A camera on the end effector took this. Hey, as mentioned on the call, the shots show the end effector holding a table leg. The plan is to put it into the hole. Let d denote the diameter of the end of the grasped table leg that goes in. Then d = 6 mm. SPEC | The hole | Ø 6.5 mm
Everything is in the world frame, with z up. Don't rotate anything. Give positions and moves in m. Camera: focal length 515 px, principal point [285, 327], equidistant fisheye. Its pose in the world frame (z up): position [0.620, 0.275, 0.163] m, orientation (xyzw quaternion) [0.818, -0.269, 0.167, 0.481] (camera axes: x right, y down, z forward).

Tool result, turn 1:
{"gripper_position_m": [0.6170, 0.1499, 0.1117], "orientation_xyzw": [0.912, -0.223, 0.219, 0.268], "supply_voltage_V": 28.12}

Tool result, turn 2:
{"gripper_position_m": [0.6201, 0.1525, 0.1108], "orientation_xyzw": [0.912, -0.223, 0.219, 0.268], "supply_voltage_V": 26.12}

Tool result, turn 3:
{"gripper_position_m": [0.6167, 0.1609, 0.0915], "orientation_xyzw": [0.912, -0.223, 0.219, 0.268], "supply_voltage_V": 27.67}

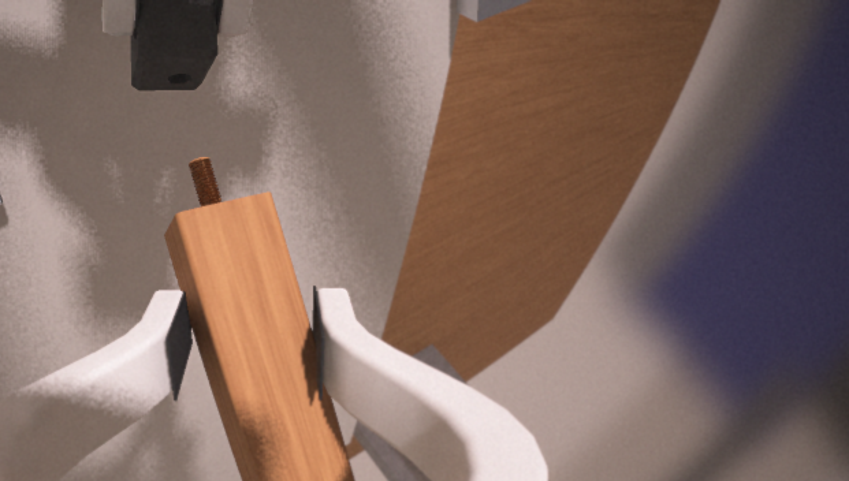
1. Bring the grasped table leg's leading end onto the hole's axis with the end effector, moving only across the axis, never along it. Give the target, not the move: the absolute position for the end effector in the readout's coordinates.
[0.6135, 0.1619, 0.0899]
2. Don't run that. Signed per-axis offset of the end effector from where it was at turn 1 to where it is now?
[-0.0003, 0.0110, -0.0202]
